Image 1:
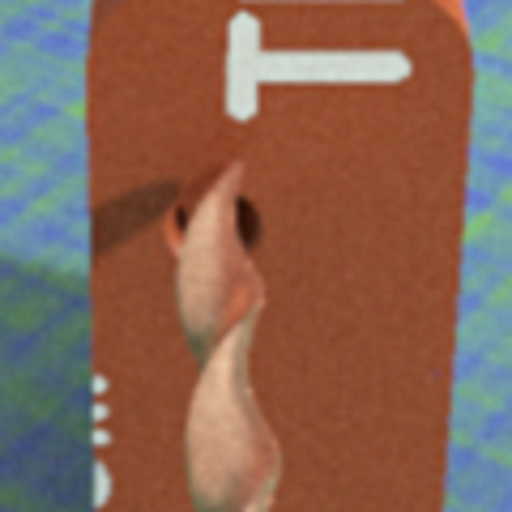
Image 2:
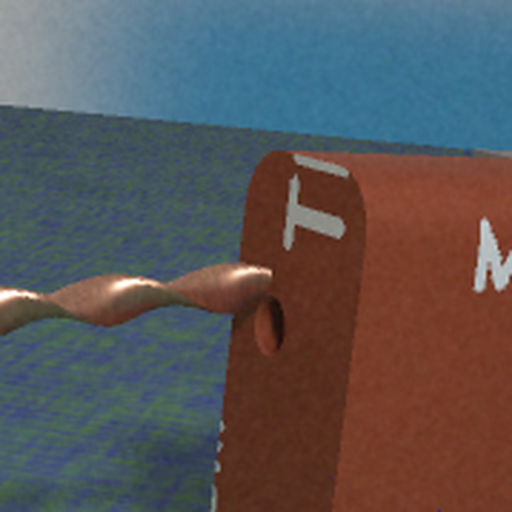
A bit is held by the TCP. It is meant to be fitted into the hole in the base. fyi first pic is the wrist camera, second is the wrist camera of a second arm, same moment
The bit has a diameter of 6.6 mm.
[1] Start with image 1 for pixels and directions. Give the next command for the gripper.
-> Swing the bit's rear end 2.4° left and 5.5° closer to the camera, pivoting on its leading end. Shift the bit 5.4 mm farther from the camera. Then push it straight in.
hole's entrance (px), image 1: (213, 228)
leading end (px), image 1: (213, 185)
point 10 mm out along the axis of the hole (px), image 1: (214, 304)
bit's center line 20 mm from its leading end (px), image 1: (226, 365)
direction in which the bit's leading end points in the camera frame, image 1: [-0.03, -0.55, 0.84]
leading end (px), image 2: (261, 285)
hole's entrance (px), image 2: (269, 326)
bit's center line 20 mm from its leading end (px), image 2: (121, 299)
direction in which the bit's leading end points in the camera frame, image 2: [0.95, -0.10, 0.29]
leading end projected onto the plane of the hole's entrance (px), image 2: (273, 285)
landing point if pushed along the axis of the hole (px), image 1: (213, 173)
